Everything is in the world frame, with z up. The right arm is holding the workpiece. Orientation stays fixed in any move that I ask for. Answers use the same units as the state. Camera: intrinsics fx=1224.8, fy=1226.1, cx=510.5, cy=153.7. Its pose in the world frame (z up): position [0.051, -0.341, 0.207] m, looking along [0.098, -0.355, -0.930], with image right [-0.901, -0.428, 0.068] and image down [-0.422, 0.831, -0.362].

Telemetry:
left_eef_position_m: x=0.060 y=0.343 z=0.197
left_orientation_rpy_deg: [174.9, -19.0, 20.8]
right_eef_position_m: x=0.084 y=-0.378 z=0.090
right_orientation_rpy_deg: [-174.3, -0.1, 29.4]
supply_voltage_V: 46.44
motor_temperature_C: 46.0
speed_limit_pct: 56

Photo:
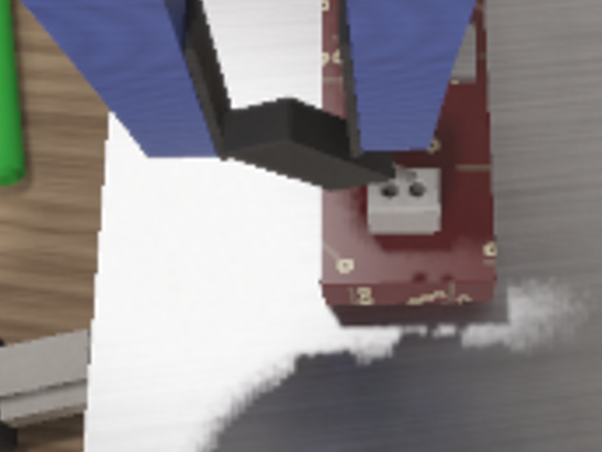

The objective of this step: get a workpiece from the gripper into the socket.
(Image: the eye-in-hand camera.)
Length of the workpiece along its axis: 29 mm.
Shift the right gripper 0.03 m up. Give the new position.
x=0.084 y=-0.378 z=0.120
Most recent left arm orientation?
[174.9, -19.0, 20.8]
